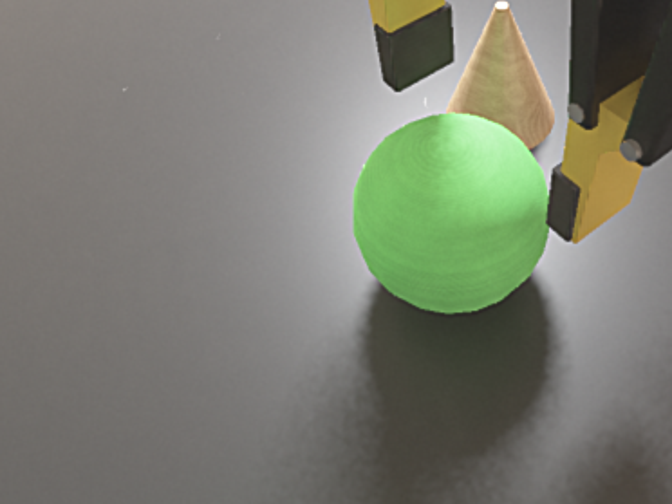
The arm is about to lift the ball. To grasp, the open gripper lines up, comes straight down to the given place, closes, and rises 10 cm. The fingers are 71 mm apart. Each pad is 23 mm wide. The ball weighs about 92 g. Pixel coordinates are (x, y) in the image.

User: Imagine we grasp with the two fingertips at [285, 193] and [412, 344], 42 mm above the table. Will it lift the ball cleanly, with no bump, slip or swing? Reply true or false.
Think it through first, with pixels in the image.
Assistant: Way in: clear.
The fingers overlap it by 5 mm from their tips.
They only catch its edge, so the first finger pushes it aside.
Answer: false
